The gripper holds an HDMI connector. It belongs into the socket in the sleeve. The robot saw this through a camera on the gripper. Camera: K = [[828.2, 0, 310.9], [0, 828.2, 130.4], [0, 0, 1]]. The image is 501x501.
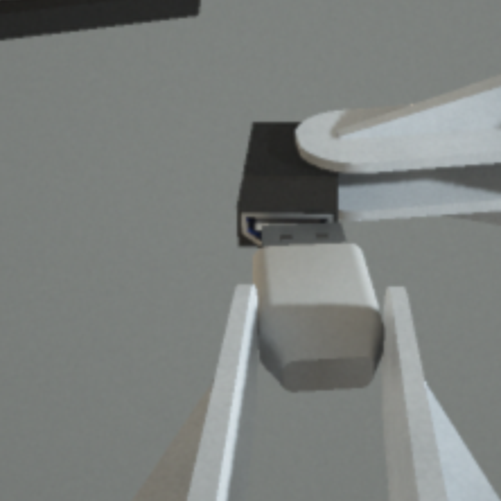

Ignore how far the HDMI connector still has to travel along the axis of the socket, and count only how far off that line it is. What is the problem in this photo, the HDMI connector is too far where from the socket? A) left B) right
B
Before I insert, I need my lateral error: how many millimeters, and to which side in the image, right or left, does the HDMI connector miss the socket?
2.4 mm, right
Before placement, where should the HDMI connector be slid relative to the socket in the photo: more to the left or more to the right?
It should be slid more to the left.
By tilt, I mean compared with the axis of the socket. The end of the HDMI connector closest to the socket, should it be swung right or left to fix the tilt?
It should be swung right.
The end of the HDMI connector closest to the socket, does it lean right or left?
It leans left.
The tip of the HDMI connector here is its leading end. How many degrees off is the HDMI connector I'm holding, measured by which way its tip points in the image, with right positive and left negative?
-7.8°
